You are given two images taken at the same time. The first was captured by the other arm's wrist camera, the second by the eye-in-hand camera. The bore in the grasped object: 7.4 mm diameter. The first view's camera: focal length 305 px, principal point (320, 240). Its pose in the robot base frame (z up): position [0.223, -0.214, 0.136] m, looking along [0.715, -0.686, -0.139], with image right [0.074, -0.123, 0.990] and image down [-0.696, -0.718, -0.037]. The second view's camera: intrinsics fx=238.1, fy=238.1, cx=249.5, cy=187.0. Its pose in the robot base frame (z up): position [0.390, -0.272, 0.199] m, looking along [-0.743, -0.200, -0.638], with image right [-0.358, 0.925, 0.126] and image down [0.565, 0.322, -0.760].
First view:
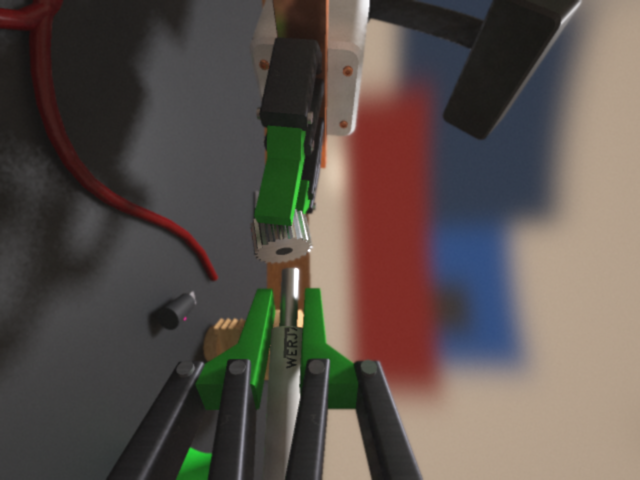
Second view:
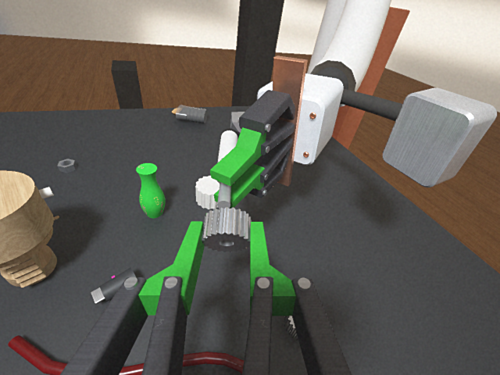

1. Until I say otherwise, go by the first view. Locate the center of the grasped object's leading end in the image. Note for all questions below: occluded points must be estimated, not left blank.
(284, 251)

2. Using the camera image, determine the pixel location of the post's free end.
(290, 270)

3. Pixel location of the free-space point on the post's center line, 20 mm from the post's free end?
(292, 227)

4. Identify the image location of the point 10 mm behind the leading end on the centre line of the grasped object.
(280, 230)

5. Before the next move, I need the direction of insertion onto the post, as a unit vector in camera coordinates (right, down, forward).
[0.00, 0.92, -0.40]

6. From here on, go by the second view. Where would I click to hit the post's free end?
(223, 205)

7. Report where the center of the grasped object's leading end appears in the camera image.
(228, 219)

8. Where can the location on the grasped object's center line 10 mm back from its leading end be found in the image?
(226, 236)

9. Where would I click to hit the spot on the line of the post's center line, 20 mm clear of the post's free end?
(221, 234)

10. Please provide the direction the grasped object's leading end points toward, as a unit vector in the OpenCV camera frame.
[0.01, -0.81, 0.59]

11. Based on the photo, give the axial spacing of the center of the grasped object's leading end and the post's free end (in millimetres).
7.6 mm

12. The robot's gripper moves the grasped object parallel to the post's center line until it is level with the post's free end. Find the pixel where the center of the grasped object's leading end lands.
(228, 208)

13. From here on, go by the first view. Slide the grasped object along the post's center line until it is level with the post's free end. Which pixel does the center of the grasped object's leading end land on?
(283, 268)

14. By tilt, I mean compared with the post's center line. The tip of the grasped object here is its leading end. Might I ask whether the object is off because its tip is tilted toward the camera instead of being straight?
Yes

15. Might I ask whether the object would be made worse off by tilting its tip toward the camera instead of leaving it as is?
Yes

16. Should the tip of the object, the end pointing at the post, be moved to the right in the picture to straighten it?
No

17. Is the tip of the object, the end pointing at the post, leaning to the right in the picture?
Yes

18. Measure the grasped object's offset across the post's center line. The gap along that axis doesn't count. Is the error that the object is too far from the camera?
No

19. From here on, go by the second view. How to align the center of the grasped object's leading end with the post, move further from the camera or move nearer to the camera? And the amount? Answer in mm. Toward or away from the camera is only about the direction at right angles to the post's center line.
Nearer, 2.3 mm
